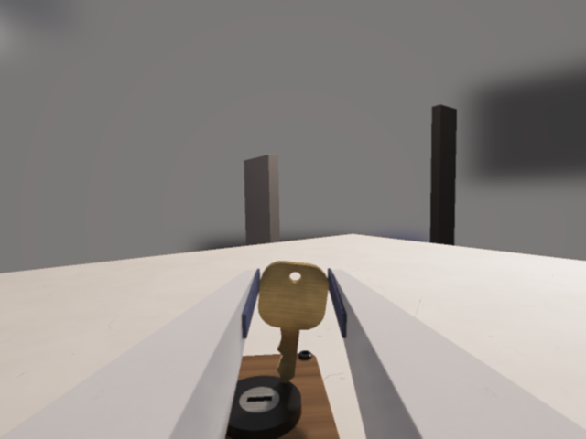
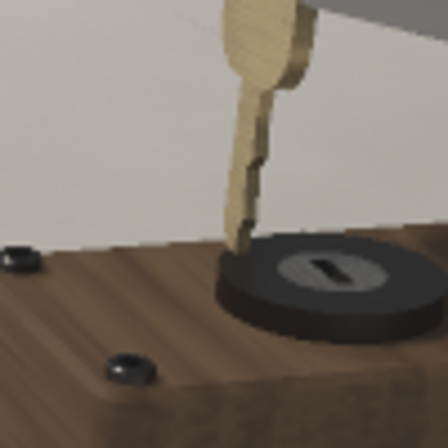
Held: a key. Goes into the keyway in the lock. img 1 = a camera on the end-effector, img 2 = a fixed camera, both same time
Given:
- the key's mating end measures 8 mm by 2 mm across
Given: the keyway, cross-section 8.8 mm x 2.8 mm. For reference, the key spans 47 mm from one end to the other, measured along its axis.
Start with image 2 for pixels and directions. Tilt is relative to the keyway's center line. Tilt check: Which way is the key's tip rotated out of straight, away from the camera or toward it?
The tip is rotated 8.6° toward the camera.
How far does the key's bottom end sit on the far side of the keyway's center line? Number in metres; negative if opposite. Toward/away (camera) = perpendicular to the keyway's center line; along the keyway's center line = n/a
+0.004
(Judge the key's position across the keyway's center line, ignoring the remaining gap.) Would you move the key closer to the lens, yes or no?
Yes
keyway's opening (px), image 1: (259, 399)
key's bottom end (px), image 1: (283, 381)
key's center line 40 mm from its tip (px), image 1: (294, 282)
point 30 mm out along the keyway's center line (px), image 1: (257, 316)
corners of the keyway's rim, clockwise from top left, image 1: (247, 397), (272, 395), (272, 400), (246, 402)
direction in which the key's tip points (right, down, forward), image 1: [-0.11, 0.98, 0.16]
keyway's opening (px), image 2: (332, 272)
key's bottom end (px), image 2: (238, 250)
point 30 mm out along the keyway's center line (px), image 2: (354, 51)
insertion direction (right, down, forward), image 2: [-0.03, 0.93, 0.36]
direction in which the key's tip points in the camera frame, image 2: [-0.09, 0.97, 0.23]
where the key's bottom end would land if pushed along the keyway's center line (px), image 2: (237, 253)
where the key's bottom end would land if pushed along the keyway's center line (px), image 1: (283, 382)
